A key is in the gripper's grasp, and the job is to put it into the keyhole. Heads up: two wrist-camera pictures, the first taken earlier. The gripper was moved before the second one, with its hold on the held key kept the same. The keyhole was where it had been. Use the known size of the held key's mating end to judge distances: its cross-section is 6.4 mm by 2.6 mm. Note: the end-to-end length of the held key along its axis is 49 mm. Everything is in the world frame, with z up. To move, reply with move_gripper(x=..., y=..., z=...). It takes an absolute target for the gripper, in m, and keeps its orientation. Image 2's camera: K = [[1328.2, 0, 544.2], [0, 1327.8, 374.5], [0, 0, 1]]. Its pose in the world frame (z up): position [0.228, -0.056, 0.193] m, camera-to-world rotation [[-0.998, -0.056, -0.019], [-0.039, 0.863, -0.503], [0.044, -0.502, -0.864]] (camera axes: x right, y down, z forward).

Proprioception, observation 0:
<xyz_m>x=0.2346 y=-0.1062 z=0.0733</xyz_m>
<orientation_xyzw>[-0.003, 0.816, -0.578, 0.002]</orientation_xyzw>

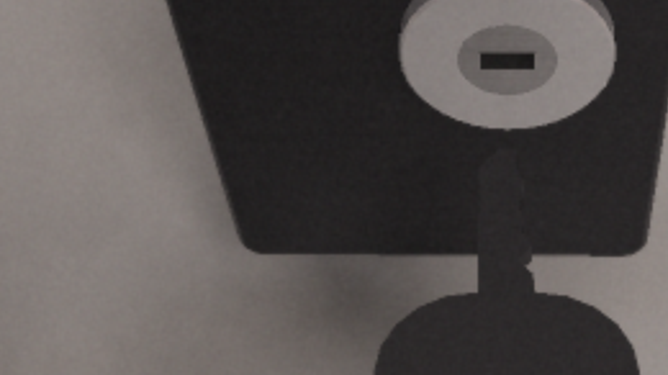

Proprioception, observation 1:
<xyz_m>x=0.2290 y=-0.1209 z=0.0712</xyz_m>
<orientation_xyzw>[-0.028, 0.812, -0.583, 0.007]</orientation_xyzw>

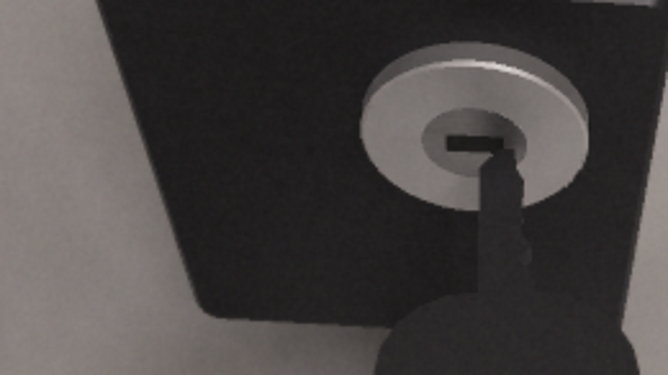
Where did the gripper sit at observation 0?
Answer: x=0.2346 y=-0.1062 z=0.0733
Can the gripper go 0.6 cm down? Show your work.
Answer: Now at x=0.2290 y=-0.1209 z=0.0712
Move by x=0.0000 y=0.0000 z=-0.0060
x: 0.2290 + 0.0000 = 0.2290
y: -0.1209 + 0.0000 = -0.1209
z: 0.0712 - 0.0060 = 0.0652
Answer: move_gripper(x=0.2290, y=-0.1209, z=0.0652)
